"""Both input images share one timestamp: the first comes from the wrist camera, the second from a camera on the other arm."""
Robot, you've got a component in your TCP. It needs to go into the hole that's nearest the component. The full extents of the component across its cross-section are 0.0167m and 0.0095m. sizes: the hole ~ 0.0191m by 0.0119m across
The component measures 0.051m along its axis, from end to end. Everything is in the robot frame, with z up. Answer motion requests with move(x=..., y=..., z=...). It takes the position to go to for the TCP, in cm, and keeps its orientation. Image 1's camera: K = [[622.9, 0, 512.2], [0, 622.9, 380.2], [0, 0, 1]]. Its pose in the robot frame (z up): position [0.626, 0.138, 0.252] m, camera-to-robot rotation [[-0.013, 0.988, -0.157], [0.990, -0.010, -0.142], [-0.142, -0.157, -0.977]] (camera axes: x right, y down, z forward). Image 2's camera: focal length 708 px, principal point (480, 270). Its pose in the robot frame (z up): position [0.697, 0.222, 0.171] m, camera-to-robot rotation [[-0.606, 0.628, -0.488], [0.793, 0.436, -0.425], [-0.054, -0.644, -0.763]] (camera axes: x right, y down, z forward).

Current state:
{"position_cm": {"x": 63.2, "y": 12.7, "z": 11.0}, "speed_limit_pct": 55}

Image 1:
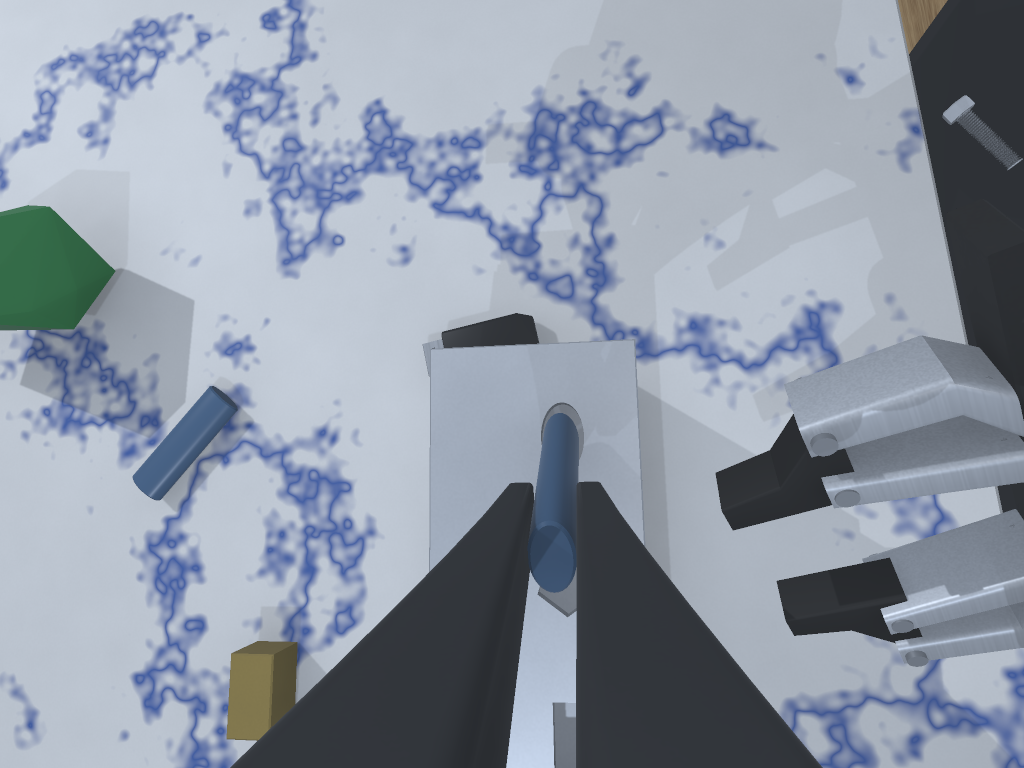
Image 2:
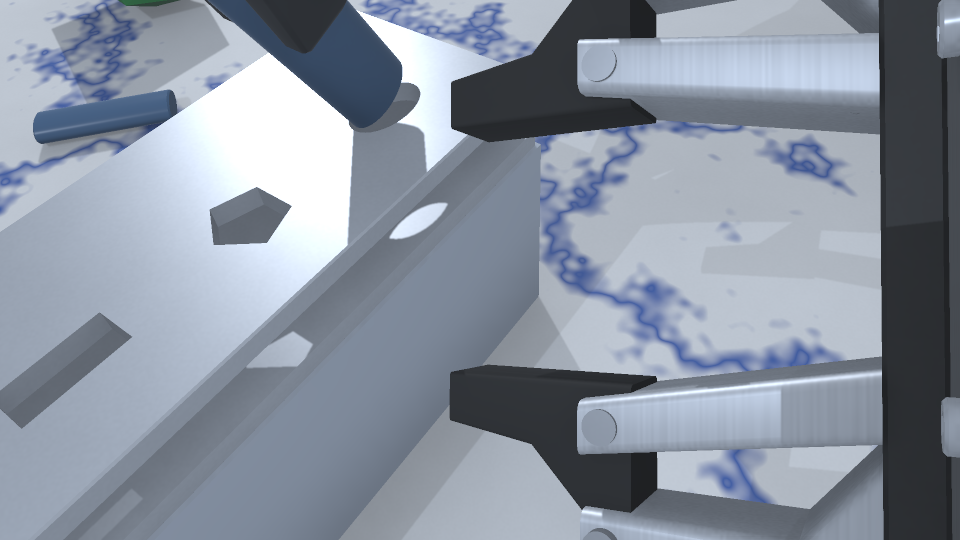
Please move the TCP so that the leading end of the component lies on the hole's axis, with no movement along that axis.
move(x=63.1, y=12.7, z=11.0)
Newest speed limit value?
55%
